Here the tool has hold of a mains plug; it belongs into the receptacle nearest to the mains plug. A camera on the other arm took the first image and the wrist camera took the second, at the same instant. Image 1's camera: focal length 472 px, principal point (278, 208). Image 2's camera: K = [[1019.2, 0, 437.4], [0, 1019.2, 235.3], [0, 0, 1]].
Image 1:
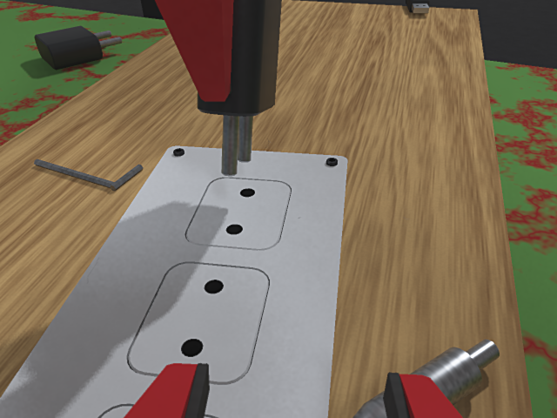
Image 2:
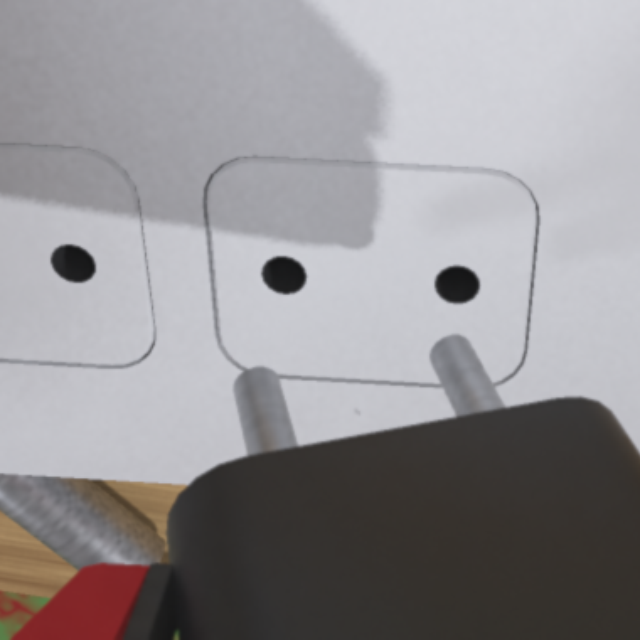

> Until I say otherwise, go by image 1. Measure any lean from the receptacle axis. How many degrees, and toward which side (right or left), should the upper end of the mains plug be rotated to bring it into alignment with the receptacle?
7° to the left
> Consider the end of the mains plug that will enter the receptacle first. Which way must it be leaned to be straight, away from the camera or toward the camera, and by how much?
Away from the camera, 19°
